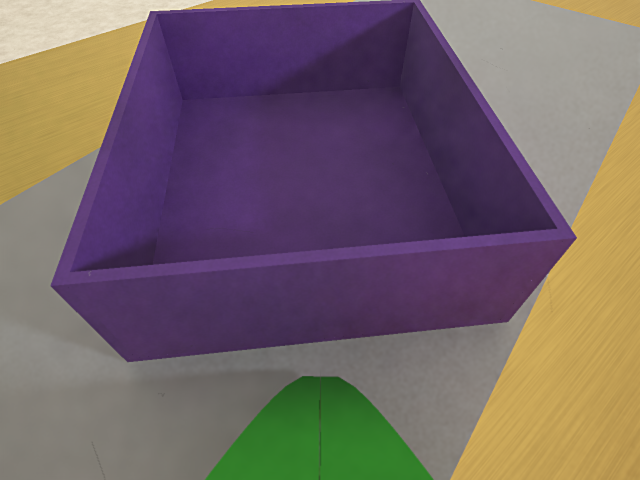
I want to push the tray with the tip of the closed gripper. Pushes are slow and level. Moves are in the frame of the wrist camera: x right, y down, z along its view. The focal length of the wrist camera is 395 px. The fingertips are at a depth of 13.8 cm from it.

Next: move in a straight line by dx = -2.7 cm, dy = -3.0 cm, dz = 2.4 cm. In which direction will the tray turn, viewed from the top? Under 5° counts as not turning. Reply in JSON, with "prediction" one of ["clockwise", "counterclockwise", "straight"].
{"prediction": "clockwise"}
